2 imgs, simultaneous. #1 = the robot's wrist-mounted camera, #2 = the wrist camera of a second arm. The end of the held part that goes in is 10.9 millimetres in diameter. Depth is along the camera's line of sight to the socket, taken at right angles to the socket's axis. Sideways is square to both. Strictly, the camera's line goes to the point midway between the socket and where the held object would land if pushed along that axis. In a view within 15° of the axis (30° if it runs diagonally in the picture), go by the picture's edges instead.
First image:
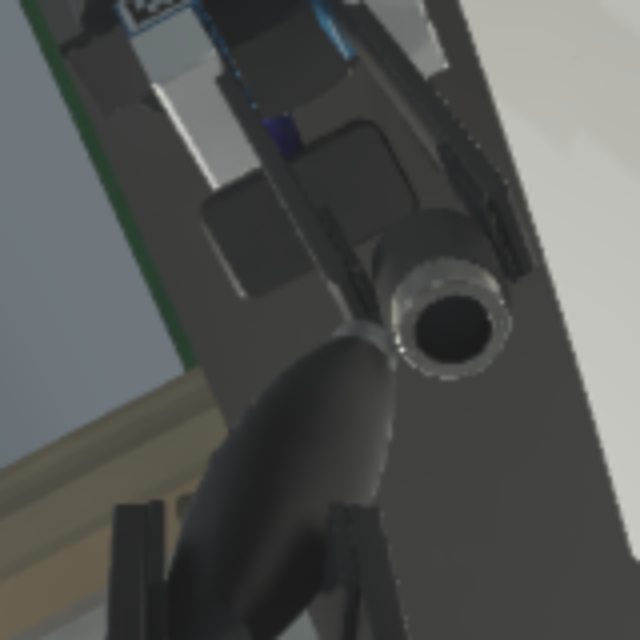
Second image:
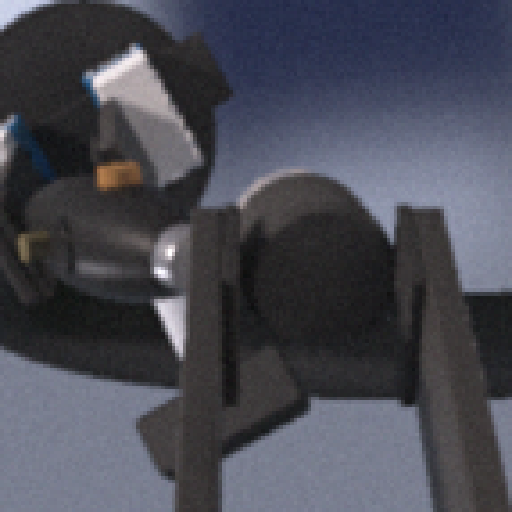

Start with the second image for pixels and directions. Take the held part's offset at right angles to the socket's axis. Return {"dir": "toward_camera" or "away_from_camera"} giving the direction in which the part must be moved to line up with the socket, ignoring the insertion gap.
{"dir": "toward_camera"}
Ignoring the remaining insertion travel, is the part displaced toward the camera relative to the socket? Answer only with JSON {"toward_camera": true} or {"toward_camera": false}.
{"toward_camera": false}
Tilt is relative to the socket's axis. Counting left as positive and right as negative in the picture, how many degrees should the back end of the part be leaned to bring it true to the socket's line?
-22°
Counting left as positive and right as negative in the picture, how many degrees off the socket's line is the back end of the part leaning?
22°
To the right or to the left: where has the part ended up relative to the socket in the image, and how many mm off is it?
To the left, 15.0 mm
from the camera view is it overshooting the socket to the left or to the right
to the left
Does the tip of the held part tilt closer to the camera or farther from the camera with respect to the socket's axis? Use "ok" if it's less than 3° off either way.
ok
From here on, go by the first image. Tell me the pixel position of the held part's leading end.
[365, 350]
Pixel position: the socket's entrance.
[453, 330]
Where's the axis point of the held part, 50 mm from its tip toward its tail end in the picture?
[261, 537]
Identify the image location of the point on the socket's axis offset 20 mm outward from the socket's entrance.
[474, 398]
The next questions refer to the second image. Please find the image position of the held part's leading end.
[200, 262]
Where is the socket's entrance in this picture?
[290, 227]
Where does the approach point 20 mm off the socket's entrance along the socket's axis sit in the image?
[268, 191]
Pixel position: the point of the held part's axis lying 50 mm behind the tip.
[85, 229]
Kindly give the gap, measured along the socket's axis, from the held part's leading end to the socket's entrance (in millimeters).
7.2 mm
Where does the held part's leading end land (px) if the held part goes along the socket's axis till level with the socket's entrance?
[206, 277]
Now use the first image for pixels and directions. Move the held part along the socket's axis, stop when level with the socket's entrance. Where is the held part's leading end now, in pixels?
[360, 326]
